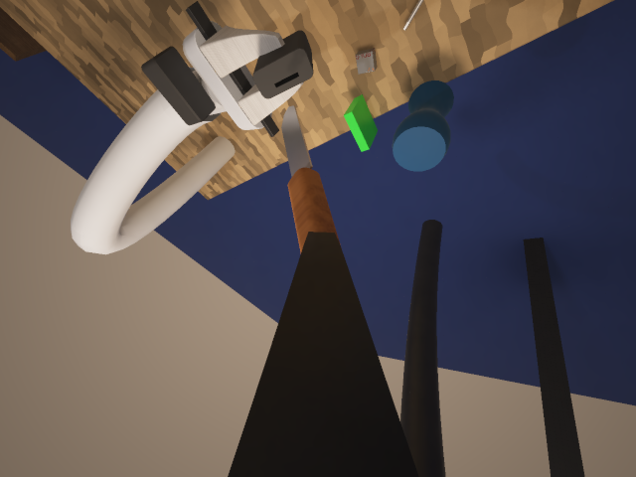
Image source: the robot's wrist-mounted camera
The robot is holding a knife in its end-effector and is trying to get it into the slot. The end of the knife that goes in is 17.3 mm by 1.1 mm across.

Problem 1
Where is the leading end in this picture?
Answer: [286, 111]
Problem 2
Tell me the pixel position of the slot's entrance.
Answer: [286, 80]
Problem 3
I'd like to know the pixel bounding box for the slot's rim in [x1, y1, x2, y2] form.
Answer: [274, 71, 299, 87]
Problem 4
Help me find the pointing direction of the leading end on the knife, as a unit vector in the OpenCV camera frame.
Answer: [-0.20, -0.81, 0.55]
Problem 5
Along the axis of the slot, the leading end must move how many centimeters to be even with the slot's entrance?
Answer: 2.94 cm
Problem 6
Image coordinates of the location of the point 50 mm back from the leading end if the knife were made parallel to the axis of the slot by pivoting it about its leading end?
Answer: [283, 152]
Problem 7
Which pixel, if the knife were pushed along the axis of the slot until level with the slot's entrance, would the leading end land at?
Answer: [288, 92]
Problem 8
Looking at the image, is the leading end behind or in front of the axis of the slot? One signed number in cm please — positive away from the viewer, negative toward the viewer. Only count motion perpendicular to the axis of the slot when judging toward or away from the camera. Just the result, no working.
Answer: +0.85
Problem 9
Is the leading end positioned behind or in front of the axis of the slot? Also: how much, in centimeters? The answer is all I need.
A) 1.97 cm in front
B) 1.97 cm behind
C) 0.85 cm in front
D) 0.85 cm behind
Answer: D
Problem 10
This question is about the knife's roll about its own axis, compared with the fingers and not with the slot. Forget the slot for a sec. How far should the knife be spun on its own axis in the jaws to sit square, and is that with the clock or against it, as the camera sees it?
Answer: 31 degrees against the clock
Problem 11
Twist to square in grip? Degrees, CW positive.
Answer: -31°
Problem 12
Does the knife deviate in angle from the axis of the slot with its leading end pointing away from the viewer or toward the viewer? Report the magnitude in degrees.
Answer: toward, 3°
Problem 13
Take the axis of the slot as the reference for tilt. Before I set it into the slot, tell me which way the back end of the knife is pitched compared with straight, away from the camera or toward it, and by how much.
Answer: Away from the camera by 3°
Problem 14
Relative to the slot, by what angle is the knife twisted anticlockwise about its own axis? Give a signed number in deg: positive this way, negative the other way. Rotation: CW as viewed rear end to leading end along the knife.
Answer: +33
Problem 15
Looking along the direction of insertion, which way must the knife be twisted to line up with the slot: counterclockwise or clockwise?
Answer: clockwise
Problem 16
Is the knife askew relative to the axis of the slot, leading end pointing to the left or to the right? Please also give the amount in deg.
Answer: left, 10°
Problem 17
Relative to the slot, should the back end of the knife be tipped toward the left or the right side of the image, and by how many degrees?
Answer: Toward the left side, 10 degrees
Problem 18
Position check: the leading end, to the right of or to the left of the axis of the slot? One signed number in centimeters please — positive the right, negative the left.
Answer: +0.17
